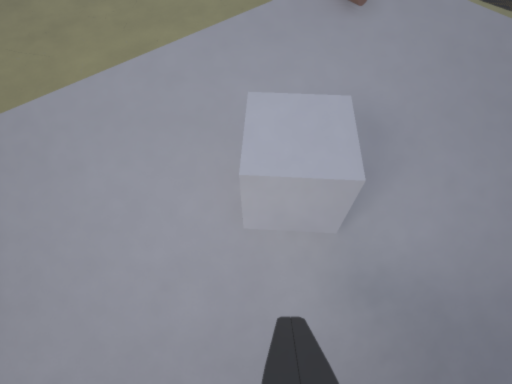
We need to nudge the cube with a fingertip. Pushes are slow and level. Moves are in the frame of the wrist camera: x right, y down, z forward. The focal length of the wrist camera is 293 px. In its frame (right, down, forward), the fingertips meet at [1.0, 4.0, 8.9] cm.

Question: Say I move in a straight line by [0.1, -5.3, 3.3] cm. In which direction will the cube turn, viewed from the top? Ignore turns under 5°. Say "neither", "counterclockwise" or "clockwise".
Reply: clockwise
